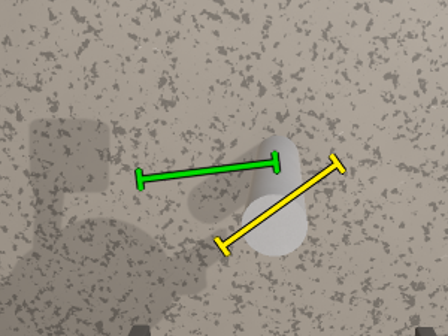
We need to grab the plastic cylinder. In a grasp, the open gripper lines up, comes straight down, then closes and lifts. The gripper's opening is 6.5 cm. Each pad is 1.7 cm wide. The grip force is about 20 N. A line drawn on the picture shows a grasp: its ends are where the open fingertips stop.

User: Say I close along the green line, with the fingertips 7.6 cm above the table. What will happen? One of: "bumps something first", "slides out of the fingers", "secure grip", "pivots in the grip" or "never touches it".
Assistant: bumps something first
